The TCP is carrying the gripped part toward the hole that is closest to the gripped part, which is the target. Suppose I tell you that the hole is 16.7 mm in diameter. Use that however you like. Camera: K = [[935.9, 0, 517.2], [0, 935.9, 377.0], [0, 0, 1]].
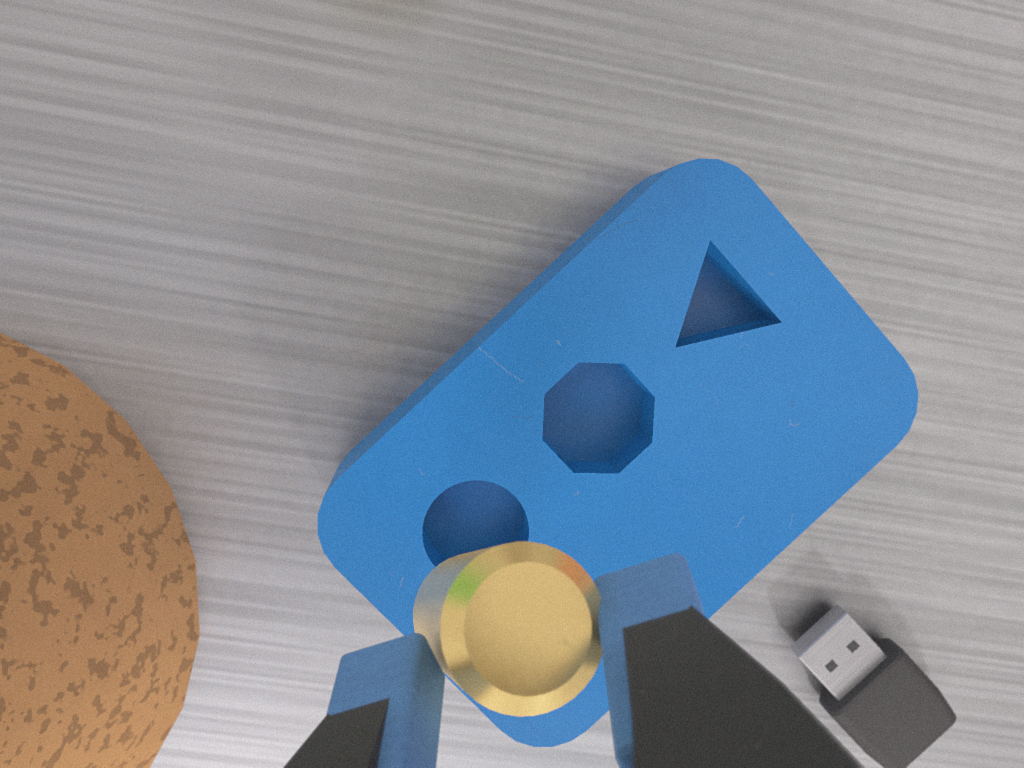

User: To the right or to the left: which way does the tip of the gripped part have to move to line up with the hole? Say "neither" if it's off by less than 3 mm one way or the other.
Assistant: neither

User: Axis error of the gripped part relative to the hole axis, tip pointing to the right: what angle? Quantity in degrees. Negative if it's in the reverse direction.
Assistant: -8

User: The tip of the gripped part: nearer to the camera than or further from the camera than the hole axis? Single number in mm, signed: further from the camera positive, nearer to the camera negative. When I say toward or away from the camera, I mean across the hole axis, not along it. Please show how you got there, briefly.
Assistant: Tip at (471, 613), hole at (475, 532)
Gap along the axis ≈ 18.8 mm
Pushed straight in, it lands at (466, 569)
Its miss has a component of 35.2 px further from the camera
Scale that way ≈ 6.21 px/mm
Offset = 35.2 / 6.21 = 5.7 mm
Final answer: 5.7

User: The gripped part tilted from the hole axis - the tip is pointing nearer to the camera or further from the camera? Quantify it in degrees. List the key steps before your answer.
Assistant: Tip at (471, 613)
30 mm back along its center line: (507, 623)
If it were straight, that would be at (482, 720)
The difference has a component of 85.0 px nearer to the camera
At about 9.05 px/mm, that's 85.0 / 9.05 = 9.4 mm
Its back end leans asin(9.4 / 30) = 18° that way, so its tip points further from the camera
Final answer: Further, 18°
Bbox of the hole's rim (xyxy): [422, 480, 528, 583]
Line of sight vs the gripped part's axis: 8°
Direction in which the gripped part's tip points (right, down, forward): [-0.18, 0.21, 0.96]
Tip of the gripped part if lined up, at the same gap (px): (481, 571)
